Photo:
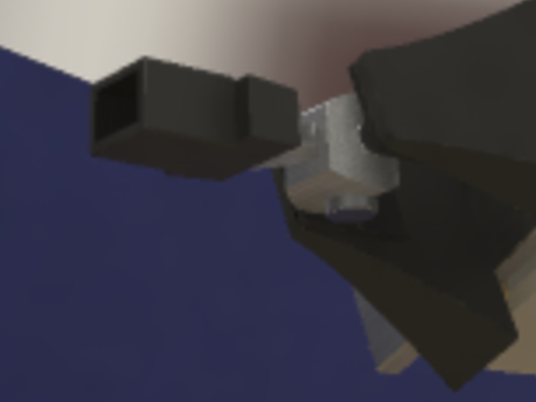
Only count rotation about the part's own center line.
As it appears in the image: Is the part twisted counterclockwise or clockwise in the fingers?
Clockwise

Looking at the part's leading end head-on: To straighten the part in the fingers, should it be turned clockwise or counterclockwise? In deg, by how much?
18° counterclockwise
